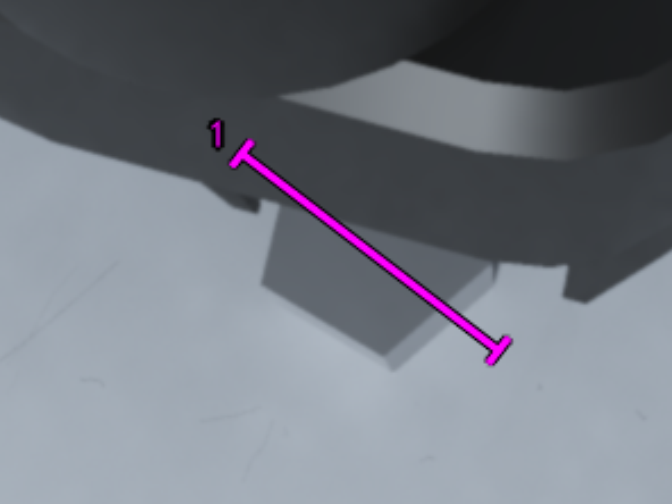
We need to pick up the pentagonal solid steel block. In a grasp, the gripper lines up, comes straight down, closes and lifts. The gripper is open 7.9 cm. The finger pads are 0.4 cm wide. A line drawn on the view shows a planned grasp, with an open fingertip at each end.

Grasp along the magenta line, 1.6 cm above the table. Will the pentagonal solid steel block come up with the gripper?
Yes
